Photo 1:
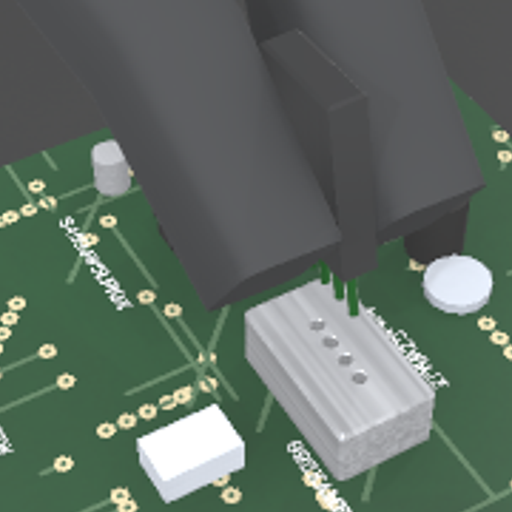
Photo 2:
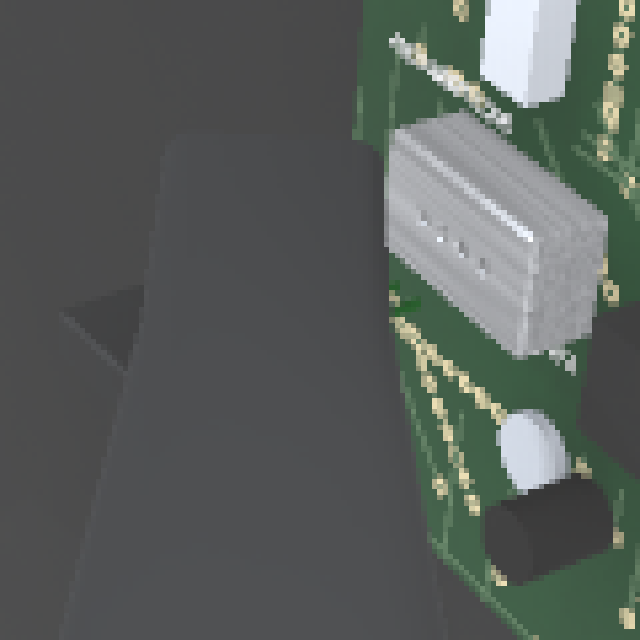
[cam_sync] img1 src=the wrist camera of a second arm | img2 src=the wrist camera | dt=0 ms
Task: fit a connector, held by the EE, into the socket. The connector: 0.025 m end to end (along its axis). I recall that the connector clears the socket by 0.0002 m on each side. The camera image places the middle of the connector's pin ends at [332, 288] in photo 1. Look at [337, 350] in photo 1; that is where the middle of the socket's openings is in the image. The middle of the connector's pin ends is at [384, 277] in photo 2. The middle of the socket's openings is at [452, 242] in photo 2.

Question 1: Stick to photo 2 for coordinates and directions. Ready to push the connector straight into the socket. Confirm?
No. Tilt the connector's back end 6 degrees away from the viewer, pivoting on its tip. Shift the connector 1.0 mm toward the top of the picture and 1.1 mm away from the viewer. Then push it straight in.

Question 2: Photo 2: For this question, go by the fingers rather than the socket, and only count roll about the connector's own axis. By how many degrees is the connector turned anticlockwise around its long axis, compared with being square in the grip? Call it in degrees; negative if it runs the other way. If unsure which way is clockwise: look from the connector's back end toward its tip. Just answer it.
0
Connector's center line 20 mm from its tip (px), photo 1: [316, 115]
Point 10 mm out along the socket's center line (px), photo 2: [342, 276]
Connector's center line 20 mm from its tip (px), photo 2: [161, 354]
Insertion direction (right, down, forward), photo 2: [0.84, -0.23, 0.49]
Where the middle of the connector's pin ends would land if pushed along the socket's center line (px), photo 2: [463, 253]
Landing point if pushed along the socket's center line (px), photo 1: [330, 339]

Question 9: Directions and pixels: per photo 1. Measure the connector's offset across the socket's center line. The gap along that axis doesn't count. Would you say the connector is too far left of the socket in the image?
Yes

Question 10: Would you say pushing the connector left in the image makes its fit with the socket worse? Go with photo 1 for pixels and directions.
Yes

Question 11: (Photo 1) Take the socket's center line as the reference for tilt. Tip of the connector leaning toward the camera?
Yes

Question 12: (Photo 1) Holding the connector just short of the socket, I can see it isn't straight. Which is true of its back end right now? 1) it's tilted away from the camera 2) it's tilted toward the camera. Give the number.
1
